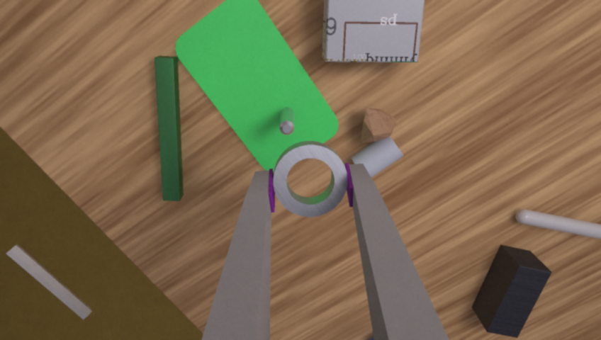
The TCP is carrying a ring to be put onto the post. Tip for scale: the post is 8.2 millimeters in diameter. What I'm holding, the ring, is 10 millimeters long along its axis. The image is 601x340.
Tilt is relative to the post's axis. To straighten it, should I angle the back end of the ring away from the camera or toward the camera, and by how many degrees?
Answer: Away from the camera, 7 degrees
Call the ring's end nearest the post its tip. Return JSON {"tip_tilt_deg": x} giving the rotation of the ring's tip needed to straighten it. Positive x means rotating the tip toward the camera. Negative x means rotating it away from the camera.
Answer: {"tip_tilt_deg": 7}
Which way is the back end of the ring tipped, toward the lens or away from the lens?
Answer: Toward the lens
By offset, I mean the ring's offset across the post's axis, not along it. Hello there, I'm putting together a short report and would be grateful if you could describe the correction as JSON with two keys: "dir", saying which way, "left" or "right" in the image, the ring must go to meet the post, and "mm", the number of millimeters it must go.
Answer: {"dir": "left", "mm": 9.2}
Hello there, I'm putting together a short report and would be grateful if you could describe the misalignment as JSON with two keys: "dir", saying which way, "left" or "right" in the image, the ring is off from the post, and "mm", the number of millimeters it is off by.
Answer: {"dir": "right", "mm": 9.2}
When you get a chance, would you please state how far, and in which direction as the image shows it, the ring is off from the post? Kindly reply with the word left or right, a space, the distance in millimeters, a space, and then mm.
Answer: right 9.2 mm
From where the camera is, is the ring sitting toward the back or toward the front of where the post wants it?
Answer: back
